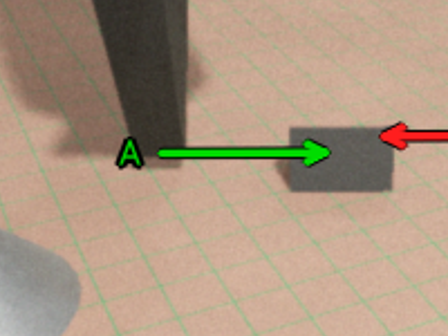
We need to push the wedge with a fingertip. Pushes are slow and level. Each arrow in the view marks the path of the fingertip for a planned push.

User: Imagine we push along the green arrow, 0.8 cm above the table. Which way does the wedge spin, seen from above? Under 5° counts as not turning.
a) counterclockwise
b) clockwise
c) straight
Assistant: c
